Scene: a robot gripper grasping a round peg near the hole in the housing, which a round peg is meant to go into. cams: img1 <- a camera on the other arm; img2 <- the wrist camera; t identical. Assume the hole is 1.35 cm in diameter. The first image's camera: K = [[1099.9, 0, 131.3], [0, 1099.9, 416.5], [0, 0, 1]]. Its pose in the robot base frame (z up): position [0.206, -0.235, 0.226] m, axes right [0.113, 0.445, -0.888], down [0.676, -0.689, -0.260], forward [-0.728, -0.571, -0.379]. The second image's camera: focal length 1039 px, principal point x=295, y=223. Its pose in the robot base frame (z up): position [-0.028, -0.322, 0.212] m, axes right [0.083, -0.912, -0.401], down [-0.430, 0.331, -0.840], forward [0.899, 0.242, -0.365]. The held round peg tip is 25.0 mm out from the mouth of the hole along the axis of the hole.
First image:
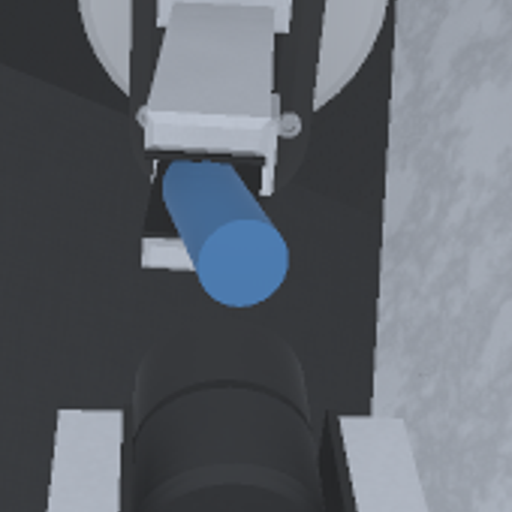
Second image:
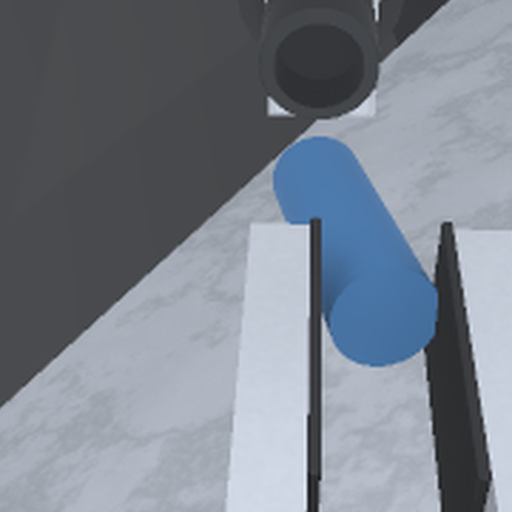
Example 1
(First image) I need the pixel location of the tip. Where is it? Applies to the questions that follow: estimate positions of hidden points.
x=243, y=263
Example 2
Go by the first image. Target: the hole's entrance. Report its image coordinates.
x=218, y=385
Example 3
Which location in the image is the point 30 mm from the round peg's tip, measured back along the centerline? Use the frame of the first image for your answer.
x=204, y=195
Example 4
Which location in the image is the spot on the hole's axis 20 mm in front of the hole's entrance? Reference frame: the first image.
x=212, y=285
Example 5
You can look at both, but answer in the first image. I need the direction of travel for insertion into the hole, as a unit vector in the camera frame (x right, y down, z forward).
[-0.02, 0.63, -0.78]
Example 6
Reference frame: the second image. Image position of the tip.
x=316, y=177
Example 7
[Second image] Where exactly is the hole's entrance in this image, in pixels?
x=319, y=66
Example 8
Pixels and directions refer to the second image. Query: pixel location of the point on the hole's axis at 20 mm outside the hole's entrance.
x=318, y=131
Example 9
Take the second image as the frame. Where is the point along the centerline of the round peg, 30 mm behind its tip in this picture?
x=374, y=294
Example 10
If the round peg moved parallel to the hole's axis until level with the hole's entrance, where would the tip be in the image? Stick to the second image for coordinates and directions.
x=317, y=91
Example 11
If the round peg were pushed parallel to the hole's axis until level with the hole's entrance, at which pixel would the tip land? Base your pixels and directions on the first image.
x=256, y=385
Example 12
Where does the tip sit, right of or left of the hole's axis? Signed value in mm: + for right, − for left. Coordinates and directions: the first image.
4.0
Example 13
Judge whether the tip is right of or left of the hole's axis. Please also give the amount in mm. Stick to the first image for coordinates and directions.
Right, 4.0 mm
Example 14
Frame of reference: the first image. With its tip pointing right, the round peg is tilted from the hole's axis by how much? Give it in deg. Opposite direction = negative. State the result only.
9
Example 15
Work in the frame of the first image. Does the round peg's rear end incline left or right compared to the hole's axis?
Left
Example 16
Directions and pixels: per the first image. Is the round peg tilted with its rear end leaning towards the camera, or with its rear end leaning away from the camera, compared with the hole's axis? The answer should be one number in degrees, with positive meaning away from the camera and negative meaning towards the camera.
10
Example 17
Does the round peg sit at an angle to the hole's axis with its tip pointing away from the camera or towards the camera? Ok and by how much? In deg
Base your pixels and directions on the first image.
Towards, 10°
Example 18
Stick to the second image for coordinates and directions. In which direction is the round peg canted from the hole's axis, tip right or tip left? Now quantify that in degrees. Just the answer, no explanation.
Left, 12°
